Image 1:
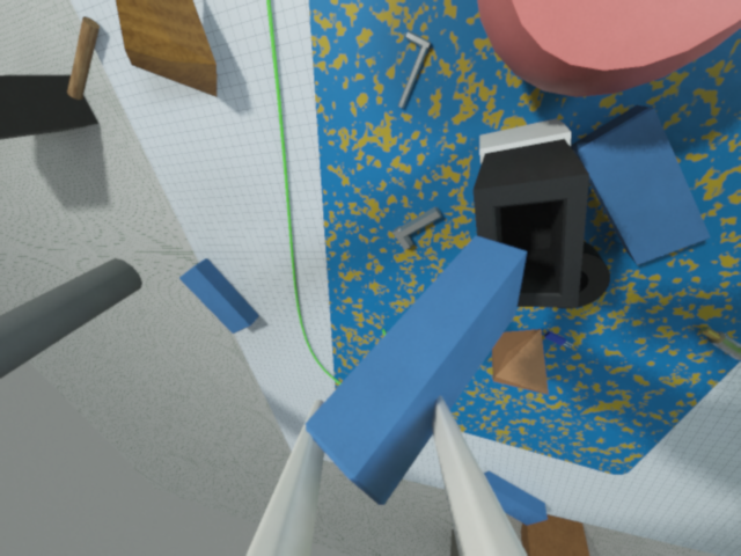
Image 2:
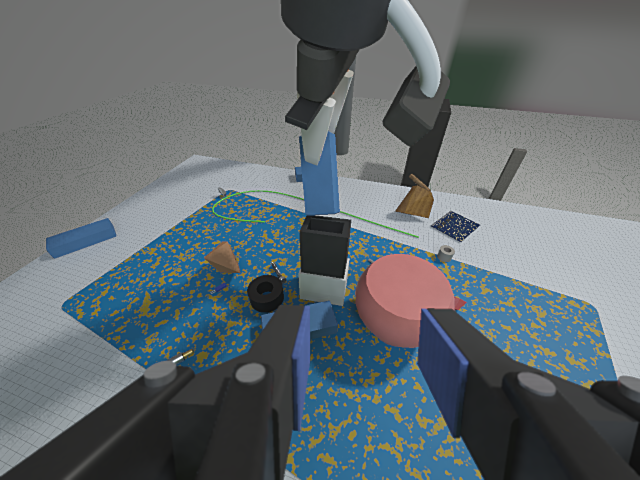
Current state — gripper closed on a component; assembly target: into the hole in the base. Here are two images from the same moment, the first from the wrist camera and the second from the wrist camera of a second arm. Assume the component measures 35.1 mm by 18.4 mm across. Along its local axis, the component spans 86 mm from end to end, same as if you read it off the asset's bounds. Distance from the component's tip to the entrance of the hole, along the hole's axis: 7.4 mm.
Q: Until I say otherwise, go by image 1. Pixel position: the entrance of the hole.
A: (528, 253)
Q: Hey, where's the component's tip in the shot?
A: (498, 275)
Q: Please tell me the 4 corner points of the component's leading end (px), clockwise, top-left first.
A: (480, 237), (524, 251), (514, 310), (478, 294)
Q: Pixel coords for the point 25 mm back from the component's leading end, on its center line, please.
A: (463, 319)
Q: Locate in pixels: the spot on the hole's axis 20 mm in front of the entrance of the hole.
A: (530, 280)
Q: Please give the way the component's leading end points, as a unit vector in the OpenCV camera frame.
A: [0.66, -0.63, 0.41]
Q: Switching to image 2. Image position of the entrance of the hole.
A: (325, 225)
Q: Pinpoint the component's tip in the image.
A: (322, 214)
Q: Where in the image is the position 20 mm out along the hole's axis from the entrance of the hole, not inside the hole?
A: (326, 210)
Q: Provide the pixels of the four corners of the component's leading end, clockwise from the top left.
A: (306, 215), (312, 214), (338, 212), (334, 214)
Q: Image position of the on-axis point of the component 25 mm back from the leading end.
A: (321, 192)
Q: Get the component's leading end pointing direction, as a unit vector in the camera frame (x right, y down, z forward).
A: [0.08, 0.98, 0.18]
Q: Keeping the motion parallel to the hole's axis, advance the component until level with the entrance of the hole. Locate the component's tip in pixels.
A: (322, 219)
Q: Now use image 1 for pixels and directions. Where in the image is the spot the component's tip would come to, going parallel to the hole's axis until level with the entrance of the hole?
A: (498, 266)
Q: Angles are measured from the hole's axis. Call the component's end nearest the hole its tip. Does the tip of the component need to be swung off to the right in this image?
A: No.
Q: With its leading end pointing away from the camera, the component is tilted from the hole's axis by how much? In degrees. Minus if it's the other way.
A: -12.0
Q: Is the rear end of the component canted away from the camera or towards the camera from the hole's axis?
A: away
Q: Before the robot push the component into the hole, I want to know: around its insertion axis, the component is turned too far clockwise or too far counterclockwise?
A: Too far clockwise
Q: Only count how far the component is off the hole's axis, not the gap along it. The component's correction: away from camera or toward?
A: Toward the camera.
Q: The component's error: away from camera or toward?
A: Away from the camera.
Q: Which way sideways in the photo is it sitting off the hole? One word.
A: left
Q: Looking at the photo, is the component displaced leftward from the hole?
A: Yes
